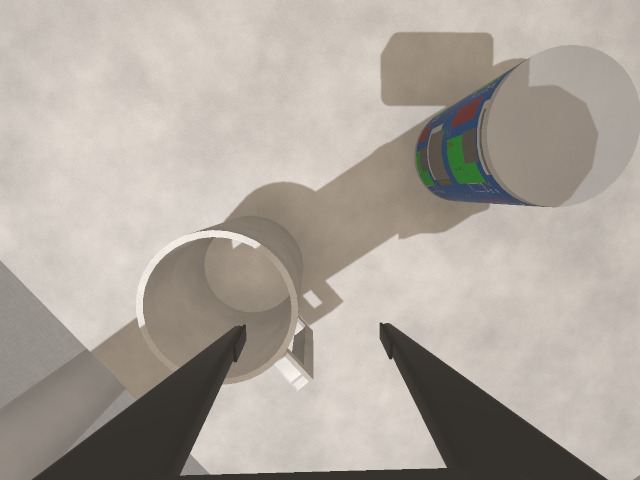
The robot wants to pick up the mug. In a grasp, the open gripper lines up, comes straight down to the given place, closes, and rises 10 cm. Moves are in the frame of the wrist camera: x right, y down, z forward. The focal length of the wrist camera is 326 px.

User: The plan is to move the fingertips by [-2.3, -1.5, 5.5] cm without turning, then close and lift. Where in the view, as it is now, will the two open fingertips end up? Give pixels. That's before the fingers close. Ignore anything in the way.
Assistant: [229, 284] and [327, 282]

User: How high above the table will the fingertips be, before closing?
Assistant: 6.5 cm

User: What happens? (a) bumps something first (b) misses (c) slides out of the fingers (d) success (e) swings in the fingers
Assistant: d

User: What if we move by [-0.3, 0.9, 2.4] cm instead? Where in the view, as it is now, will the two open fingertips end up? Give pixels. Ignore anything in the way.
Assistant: [250, 336] and [365, 334]

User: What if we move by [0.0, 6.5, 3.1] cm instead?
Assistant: [259, 432] and [369, 429]

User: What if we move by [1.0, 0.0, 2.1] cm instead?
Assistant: [274, 321] and [391, 319]

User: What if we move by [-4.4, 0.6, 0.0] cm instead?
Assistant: [150, 345] and [284, 343]
